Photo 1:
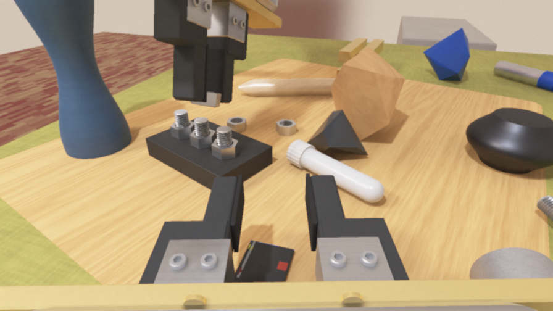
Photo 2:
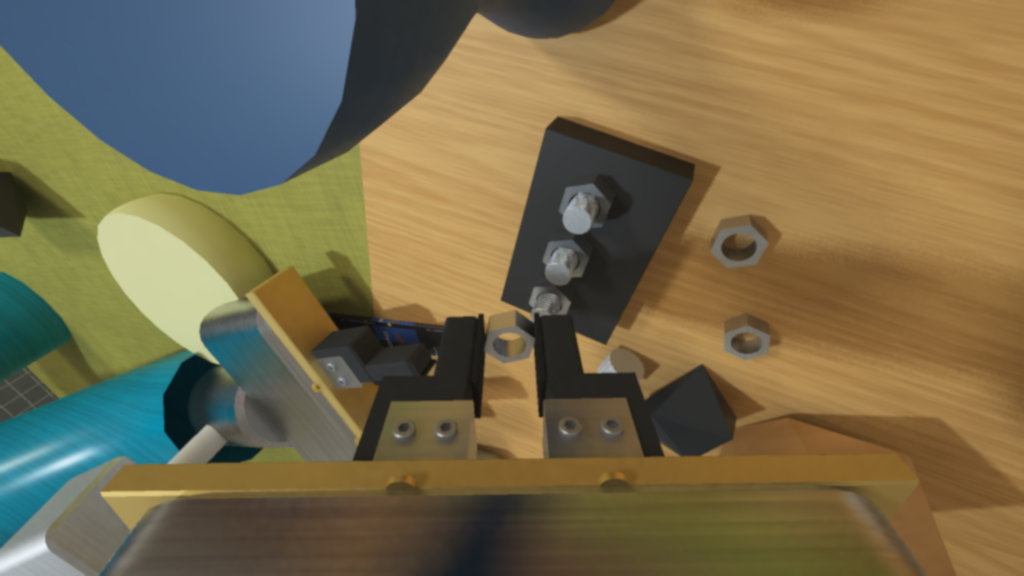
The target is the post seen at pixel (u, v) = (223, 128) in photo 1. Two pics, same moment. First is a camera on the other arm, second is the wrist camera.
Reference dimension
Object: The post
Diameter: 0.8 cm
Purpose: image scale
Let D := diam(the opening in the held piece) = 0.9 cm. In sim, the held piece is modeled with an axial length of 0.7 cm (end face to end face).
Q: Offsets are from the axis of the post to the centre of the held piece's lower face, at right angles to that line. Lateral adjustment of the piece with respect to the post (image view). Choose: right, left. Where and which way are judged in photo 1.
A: Right
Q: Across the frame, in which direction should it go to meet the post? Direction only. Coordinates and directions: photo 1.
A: right
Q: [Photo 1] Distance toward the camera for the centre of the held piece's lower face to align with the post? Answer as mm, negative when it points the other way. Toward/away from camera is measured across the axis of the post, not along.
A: -0.5
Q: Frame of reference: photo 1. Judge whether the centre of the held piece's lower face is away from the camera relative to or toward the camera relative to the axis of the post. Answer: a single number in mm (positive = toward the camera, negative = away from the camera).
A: 0.5
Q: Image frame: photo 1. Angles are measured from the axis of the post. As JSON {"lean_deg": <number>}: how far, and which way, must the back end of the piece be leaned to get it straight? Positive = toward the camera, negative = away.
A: {"lean_deg": 17}
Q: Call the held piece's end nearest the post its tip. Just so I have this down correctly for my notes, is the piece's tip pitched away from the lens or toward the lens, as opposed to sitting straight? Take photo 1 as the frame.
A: Toward
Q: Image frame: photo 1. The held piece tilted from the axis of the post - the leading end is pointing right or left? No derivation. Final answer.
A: left
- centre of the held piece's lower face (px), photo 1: (205, 105)
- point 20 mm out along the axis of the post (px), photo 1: (220, 92)
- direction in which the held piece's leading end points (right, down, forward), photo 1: [-0.16, 0.97, 0.20]
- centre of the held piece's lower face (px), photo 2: (509, 328)
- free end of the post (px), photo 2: (541, 318)
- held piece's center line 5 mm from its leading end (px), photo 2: (509, 340)
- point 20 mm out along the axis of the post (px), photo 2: (520, 362)
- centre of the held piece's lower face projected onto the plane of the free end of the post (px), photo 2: (525, 299)
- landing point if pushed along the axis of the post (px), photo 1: (208, 130)
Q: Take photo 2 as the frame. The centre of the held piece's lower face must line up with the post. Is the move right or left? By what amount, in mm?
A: 7.2 mm right
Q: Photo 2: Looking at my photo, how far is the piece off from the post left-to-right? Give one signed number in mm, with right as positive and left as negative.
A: -7.2 mm
